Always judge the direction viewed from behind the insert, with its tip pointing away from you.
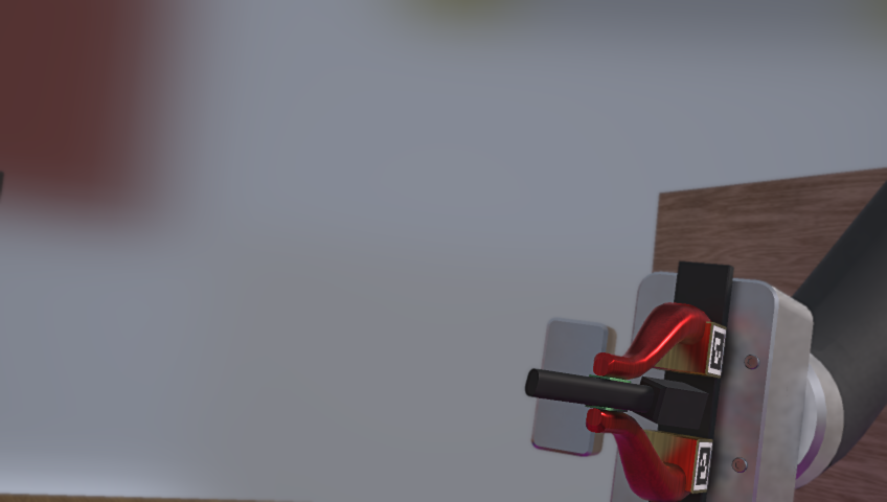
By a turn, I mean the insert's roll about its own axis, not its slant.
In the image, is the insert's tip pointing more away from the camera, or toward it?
toward
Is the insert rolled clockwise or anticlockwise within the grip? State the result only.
anticlockwise
